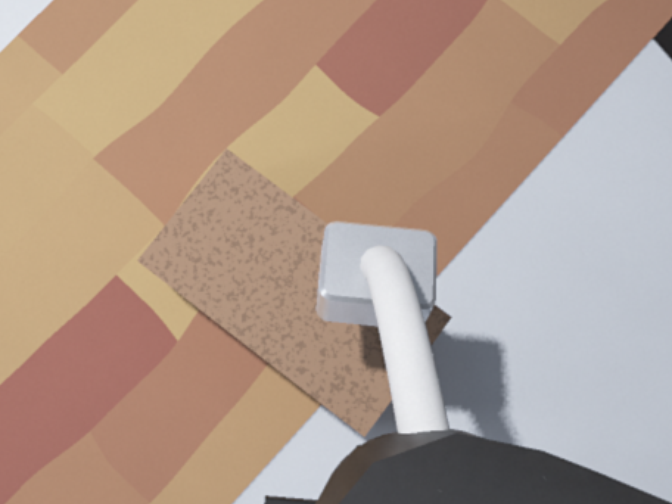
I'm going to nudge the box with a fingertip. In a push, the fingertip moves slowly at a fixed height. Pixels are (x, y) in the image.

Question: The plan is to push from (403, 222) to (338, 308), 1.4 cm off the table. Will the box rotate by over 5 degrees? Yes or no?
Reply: Yes
